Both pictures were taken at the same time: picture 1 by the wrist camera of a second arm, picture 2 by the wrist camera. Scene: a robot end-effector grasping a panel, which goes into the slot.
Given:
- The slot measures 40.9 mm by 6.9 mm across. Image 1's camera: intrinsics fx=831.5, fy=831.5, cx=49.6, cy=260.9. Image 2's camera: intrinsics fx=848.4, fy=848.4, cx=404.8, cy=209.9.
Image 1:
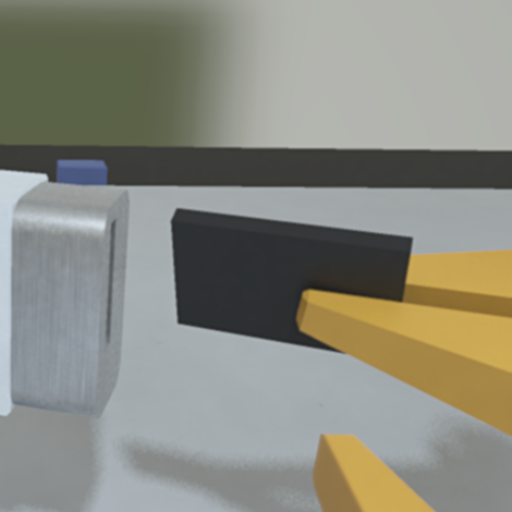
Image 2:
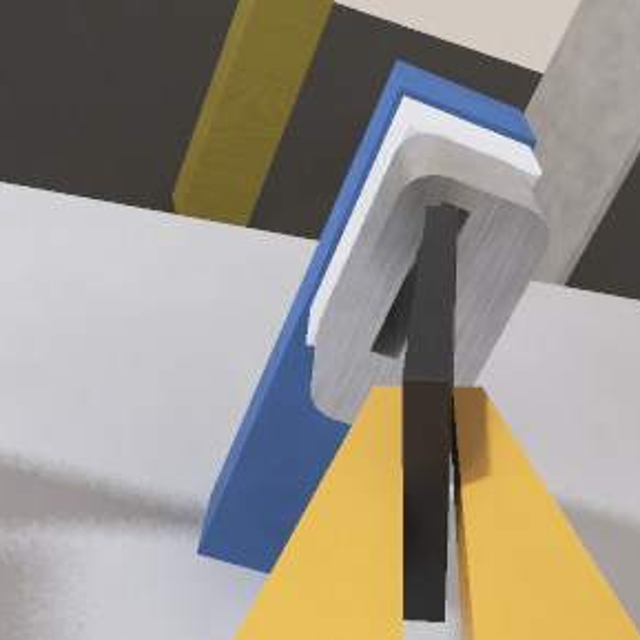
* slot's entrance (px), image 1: (110, 286)
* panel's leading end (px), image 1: (176, 268)
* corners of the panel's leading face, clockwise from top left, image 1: (176, 207), (182, 310), (177, 323), (170, 220)
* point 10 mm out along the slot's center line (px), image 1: (143, 290)
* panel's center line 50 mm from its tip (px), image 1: (358, 296)
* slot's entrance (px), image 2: (418, 283)
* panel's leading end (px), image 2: (440, 299)
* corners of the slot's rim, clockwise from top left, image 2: (441, 201), (470, 212), (397, 359), (369, 350)
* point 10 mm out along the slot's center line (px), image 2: (420, 306)
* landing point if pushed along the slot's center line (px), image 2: (434, 255)
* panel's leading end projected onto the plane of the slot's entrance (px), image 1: (112, 260)
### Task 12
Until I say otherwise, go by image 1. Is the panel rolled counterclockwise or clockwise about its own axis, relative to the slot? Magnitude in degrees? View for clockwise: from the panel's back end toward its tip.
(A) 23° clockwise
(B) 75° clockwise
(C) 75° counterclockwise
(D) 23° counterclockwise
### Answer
D
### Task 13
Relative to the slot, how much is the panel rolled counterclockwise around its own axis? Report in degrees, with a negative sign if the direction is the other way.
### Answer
23
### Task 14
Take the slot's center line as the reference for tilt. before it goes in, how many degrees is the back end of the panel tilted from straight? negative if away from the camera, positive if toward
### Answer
+7°
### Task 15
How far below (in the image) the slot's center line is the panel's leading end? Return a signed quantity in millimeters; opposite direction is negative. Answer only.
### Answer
-8
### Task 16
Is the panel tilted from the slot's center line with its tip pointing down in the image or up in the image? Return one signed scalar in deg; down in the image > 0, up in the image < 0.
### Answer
-2
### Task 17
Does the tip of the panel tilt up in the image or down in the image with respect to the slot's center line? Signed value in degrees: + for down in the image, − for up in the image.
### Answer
-2
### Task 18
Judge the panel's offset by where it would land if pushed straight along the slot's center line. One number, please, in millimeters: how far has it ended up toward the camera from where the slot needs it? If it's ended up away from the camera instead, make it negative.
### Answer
+2 mm
